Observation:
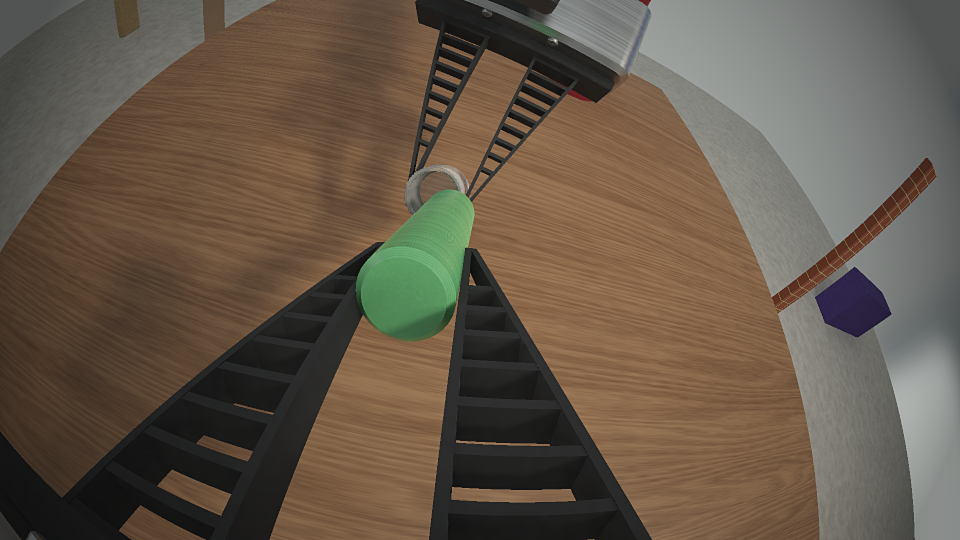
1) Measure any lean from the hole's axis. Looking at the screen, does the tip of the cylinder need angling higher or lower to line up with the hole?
Lower
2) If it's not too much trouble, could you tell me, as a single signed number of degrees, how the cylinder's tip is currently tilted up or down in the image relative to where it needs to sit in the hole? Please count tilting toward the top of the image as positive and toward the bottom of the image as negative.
+5°
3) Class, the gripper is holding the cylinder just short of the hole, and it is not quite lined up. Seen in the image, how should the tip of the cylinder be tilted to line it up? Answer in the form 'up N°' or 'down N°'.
down 5°
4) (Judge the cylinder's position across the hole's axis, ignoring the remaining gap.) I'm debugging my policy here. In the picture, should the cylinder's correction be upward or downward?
Upward
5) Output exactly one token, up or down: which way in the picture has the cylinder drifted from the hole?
down
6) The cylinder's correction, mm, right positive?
-7.3 mm
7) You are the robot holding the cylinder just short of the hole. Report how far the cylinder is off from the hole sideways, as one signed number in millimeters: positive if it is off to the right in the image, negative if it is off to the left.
+7.3 mm
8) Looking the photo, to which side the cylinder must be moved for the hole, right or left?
Left
